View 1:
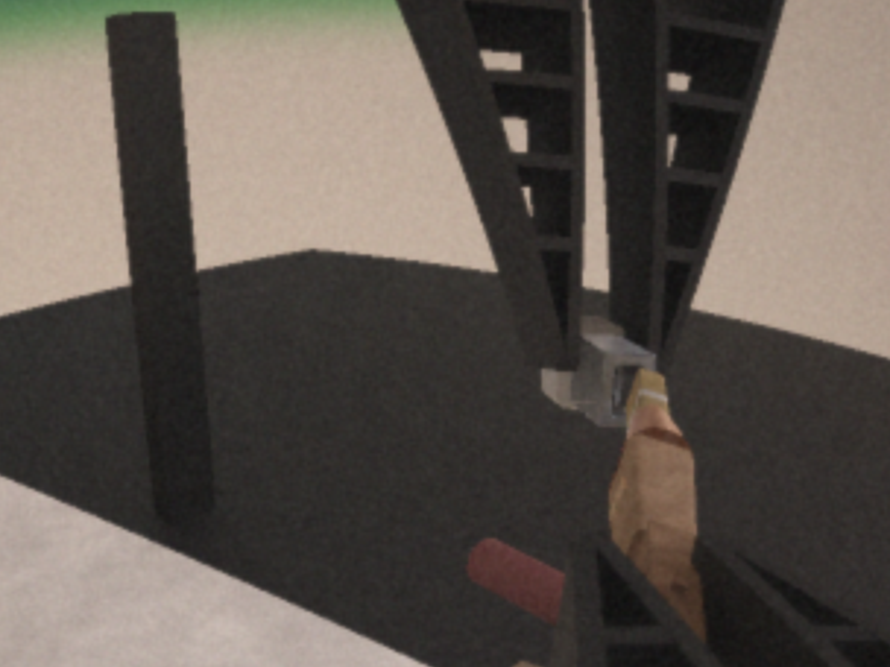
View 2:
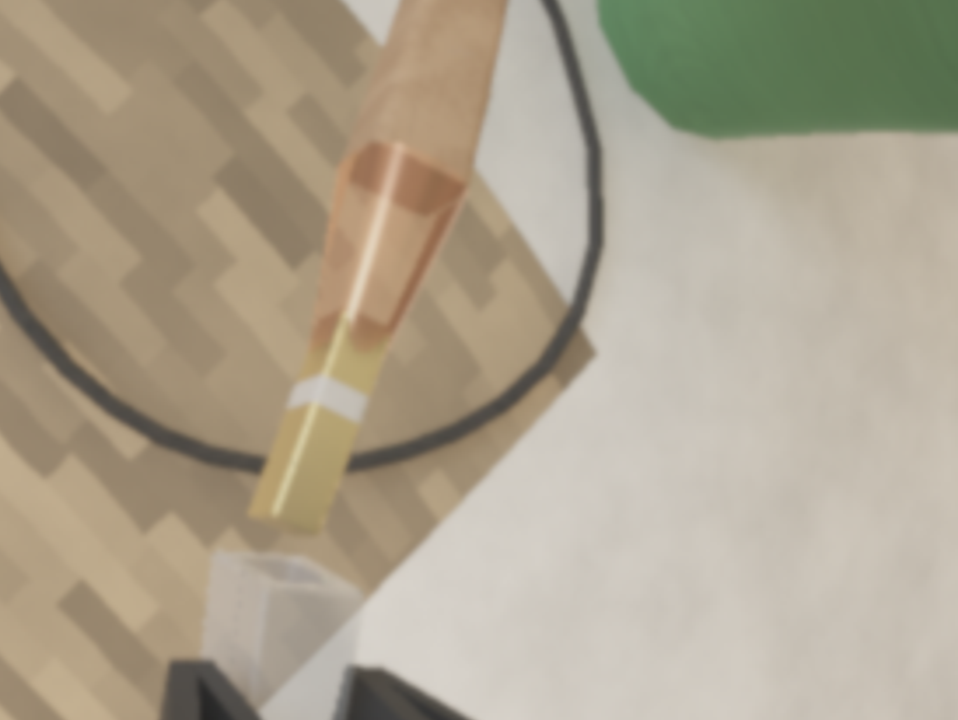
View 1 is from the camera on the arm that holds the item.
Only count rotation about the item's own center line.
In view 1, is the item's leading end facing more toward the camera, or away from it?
Away
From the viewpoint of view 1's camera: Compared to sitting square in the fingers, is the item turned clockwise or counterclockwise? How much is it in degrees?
8° clockwise
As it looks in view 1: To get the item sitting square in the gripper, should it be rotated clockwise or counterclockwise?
Counterclockwise
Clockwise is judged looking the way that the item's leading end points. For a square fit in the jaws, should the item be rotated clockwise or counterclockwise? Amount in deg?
8° counterclockwise
